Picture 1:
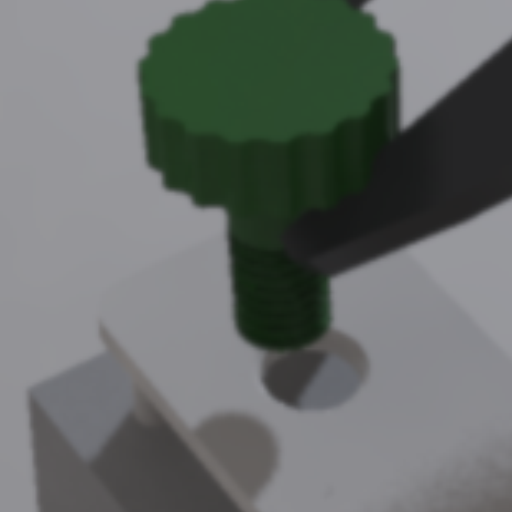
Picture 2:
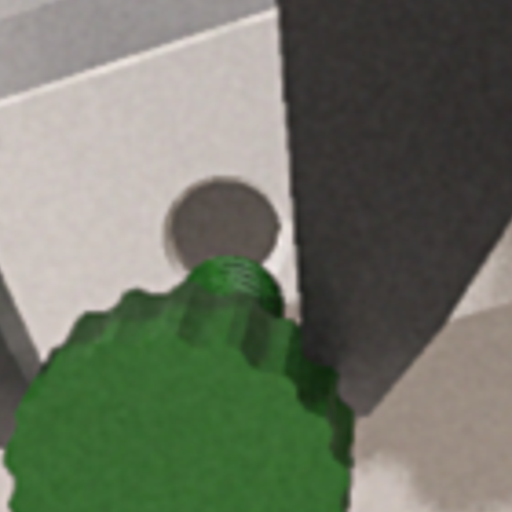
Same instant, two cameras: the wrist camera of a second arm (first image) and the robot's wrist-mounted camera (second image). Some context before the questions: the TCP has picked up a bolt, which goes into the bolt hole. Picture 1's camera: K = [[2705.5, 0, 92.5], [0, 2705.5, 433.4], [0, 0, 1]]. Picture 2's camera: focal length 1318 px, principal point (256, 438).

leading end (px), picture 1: (283, 322)
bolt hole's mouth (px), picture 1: (311, 368)
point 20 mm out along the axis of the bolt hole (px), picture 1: (315, 229)
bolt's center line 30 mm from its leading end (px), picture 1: (268, 73)
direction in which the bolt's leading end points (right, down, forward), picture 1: [0.09, 0.73, 0.68]
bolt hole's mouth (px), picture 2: (226, 237)
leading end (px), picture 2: (232, 304)
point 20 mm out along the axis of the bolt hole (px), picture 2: (224, 324)
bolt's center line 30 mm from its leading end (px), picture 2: (177, 484)
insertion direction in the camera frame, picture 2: [-0.02, -0.48, 0.88]
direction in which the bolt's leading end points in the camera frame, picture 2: [0.11, -0.50, 0.86]
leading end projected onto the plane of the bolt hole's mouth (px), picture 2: (232, 269)
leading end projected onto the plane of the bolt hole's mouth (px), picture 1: (281, 378)
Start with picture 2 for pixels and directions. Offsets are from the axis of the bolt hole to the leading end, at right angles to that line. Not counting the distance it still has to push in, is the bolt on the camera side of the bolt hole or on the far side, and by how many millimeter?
On the far side, 3 mm.
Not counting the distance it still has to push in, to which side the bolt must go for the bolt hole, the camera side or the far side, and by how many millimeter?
To the camera side, 3 mm.
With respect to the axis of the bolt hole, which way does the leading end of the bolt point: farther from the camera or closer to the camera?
closer
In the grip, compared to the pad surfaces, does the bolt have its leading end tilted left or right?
right
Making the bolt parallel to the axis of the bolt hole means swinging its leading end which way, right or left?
left
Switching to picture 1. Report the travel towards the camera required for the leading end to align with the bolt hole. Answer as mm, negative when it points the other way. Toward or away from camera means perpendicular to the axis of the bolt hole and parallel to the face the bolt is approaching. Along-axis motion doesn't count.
-1
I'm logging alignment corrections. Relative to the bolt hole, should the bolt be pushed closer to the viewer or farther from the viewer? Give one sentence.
It should be pushed farther from the viewer.
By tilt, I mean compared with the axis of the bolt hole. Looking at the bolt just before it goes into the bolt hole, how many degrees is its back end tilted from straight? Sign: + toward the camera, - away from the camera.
-6°
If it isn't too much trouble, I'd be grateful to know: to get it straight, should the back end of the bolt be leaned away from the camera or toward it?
Toward
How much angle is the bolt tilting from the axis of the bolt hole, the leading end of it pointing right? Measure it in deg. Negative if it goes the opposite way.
4
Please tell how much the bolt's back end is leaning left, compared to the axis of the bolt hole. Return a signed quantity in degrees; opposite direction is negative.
4
